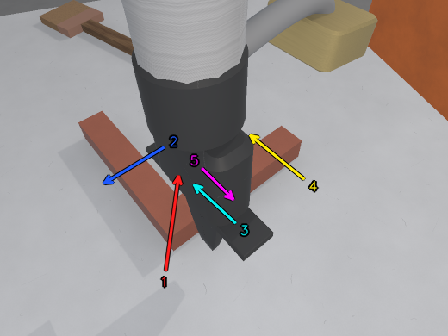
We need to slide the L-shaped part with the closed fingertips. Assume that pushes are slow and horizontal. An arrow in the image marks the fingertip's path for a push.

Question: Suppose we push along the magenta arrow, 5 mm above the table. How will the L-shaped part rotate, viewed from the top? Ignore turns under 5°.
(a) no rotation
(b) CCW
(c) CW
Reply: c
